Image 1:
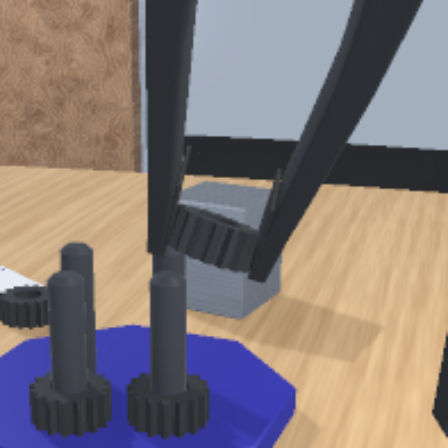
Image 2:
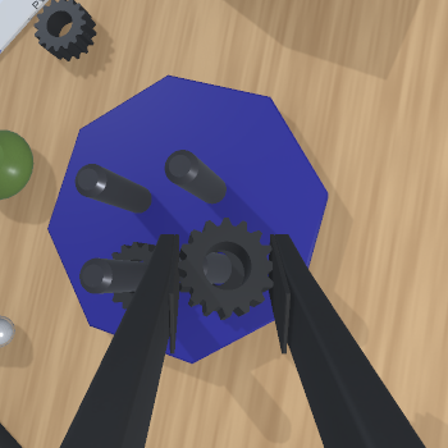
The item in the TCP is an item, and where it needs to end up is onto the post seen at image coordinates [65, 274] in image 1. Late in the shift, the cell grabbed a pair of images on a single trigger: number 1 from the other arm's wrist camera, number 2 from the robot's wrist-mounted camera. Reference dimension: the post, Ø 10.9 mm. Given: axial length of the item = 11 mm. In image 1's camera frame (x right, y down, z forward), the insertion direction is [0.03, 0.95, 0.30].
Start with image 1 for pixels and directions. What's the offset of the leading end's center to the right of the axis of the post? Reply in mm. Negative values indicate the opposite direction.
+41.0

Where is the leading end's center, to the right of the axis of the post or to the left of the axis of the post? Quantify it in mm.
right, 41.0 mm

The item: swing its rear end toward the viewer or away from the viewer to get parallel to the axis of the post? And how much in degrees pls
toward, 6°

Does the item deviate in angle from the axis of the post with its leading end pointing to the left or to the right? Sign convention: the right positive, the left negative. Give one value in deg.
-19

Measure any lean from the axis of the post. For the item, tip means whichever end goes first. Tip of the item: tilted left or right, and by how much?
Left by 19°

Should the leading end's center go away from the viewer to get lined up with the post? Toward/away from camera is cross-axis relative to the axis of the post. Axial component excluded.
yes

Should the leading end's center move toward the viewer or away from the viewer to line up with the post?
away
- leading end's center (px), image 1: x=206, y=256
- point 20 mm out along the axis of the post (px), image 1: x=62, y=207
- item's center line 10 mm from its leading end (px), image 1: x=218, y=223
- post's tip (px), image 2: x=92, y=275
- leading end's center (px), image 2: x=221, y=272
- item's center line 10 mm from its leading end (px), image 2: x=226, y=266
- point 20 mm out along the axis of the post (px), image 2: x=60, y=275
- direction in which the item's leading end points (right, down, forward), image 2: [-0.09, 0.30, 0.95]
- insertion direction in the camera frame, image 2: [0.23, 0.16, 0.96]
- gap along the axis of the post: 6.2 mm
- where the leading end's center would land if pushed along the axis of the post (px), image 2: x=226, y=272
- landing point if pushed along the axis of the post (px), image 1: x=206, y=277
